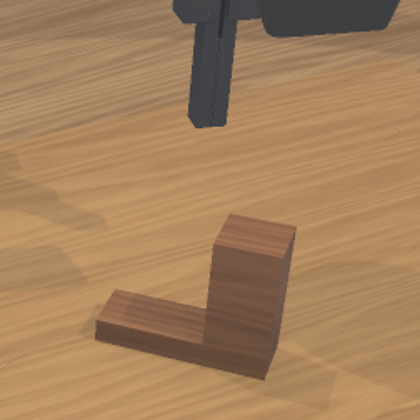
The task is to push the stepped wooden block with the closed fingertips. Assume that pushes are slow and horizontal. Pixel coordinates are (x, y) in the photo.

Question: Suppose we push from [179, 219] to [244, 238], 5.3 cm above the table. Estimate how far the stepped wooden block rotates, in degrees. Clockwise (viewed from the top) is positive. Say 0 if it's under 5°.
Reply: 19
